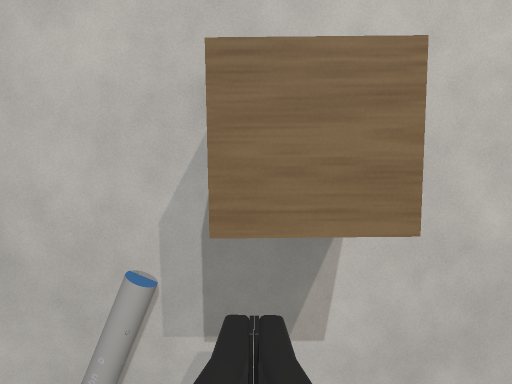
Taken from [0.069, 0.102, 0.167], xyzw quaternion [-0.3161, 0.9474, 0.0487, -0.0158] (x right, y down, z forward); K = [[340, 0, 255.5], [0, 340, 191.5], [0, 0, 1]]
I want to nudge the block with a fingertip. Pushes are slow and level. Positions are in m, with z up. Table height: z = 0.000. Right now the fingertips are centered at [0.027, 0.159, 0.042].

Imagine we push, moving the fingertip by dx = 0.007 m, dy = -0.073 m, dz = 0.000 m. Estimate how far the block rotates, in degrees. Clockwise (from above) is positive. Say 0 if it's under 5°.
-17
